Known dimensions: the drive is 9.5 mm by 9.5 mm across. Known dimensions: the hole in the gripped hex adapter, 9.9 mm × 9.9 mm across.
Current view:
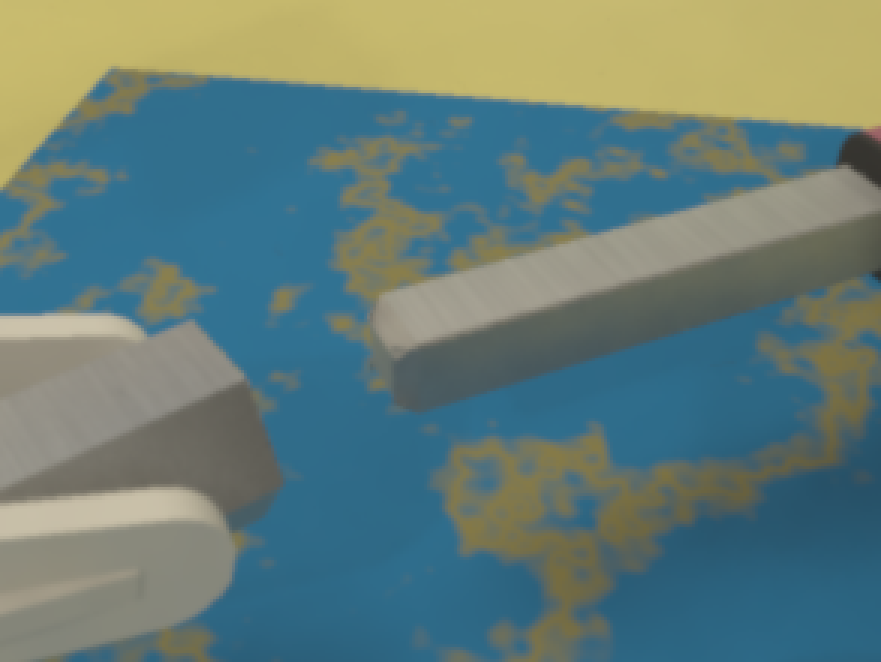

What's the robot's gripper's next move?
Tilt the gripped hex adapter's rear end 8° toward the top of the picture and 8° further from the camera, pivoting on its leading end. Shift the gripped hex adapter 1.4 mm toward the top of the picture and 3.5 mm further from the camera. Then push it straight on.

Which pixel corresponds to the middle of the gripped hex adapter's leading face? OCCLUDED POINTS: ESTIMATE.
(231, 419)

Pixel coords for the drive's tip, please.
(381, 359)

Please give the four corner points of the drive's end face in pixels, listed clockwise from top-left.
(365, 307), (396, 352), (397, 411), (367, 365)

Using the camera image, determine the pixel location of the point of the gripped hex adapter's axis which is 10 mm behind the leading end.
(134, 464)

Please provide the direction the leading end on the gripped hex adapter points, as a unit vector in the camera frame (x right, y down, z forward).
[0.83, -0.37, 0.42]

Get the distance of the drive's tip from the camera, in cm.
11.4 cm

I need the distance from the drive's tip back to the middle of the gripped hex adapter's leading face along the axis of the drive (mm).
16.9

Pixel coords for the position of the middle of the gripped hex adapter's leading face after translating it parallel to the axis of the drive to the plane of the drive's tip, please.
(395, 370)

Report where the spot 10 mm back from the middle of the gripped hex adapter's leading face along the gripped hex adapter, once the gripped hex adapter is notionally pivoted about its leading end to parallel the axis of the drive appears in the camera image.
(126, 450)
